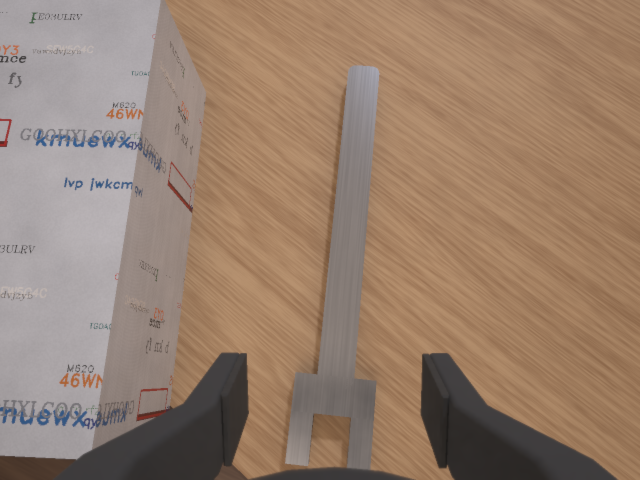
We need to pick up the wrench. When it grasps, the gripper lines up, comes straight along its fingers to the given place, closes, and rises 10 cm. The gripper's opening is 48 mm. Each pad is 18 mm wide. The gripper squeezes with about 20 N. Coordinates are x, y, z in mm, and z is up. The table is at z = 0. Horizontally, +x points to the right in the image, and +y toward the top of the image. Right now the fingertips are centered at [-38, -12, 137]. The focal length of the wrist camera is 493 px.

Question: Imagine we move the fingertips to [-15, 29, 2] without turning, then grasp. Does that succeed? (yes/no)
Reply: no
